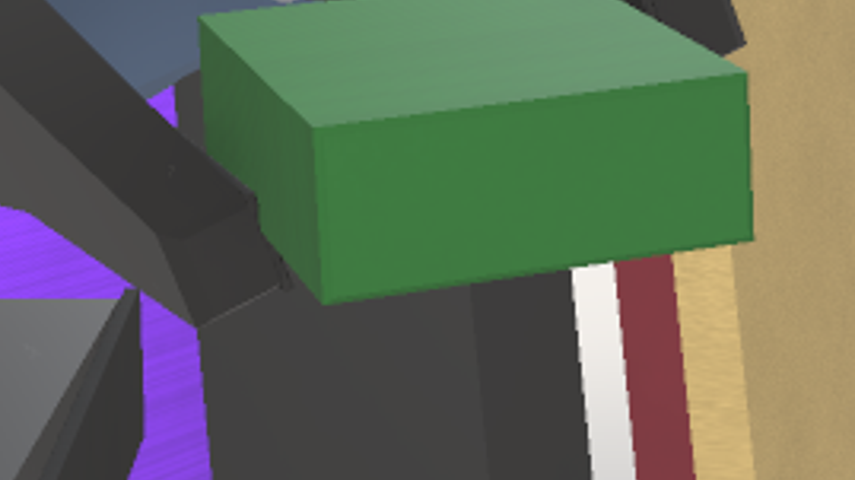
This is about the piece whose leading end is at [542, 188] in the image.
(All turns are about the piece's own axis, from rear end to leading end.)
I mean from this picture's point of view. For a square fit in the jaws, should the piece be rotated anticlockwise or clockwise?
anticlockwise

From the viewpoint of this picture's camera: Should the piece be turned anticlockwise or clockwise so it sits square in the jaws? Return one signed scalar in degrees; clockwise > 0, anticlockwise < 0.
-19

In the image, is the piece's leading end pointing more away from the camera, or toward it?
toward

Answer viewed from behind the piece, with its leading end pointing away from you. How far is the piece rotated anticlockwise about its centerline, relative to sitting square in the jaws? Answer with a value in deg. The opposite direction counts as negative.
19
